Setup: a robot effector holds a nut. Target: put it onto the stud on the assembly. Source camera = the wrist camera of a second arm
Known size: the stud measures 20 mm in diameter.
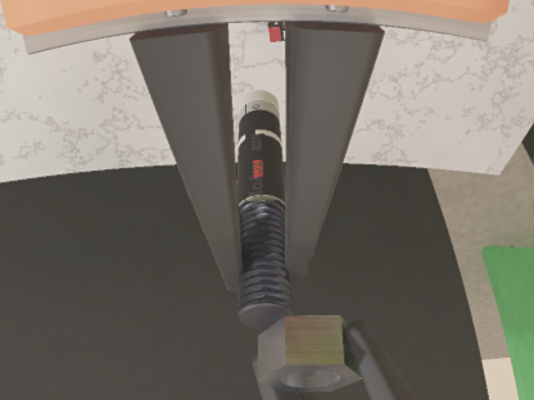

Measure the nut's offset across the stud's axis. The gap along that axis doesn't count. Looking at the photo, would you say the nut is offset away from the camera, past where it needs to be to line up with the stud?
Yes
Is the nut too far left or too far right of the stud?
right
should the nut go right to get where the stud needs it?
no
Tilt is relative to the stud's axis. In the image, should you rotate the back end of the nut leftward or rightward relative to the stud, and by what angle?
Rightward, 2°
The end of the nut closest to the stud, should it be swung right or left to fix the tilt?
It should be swung left.
